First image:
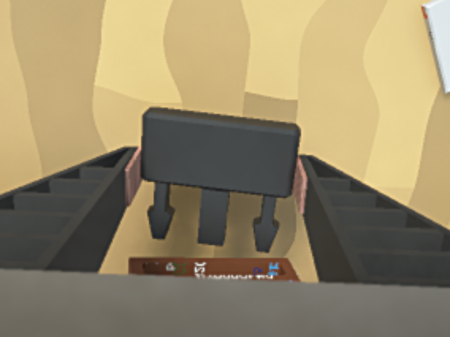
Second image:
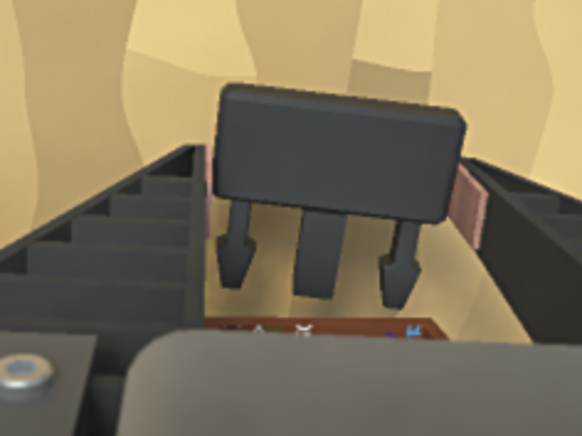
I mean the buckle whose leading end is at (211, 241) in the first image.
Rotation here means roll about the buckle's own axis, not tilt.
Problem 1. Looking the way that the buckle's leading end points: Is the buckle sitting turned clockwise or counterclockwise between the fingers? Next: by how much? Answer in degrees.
clockwise, 4°
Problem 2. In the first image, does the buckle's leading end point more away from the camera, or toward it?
away
